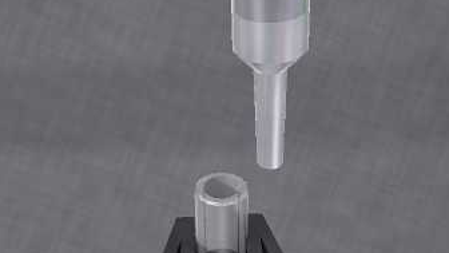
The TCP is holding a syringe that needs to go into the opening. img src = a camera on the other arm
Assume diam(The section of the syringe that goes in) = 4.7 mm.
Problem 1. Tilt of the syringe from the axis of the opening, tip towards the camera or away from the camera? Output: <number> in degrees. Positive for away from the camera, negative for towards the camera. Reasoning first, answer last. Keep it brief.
If it were straight, the syringe would be seen about 54° from end-on
It's seen about 57° from end-on
Its back end leans 57 - 54 = 3° away from the camera, so its tip points towards the camera
=> -3
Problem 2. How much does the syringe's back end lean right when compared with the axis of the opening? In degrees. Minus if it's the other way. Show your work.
Tip at (270, 162)
20 mm back along its center line: (270, 38)
If it were straight, that would be at (273, 42)
The difference has a component of 3.2 px left
At about 7.5 px/mm, that's 3.2 / 7.5 = 0.4 mm
Its back end leans asin(0.4 / 20) = 1° that way, so its tip points right
=> -1
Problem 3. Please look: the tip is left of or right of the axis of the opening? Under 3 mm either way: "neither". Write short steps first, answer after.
Tip at (270, 162), opening at (221, 187)
Gap along the axis ≈ 7.6 mm
Pushed straight in, it lands at (268, 201)
Its miss has a component of 47.8 px right
Scale that way ≈ 6.46 px/mm
Offset = 47.8 / 6.46 = 7.4 mm
=> Right
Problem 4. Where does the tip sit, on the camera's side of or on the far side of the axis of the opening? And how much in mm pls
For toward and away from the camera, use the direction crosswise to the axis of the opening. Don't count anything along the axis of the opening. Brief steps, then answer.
Tip at (270, 162), opening at (221, 187)
Gap along the axis ≈ 7.6 mm
Pushed straight in, it lands at (268, 201)
Its miss has a component of 13.9 px towards the camera
Scale that way ≈ 4.02 px/mm
Offset = 13.9 / 4.02 = 3.5 mm
=> Camera's side, 3.5 mm
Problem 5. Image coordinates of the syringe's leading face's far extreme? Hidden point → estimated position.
(269, 155)
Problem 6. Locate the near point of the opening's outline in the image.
(220, 198)
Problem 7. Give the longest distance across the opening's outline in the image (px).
36 px
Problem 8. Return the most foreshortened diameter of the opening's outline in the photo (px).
22 px
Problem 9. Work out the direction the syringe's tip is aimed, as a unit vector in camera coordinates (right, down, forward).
[0.08, 0.86, 0.50]
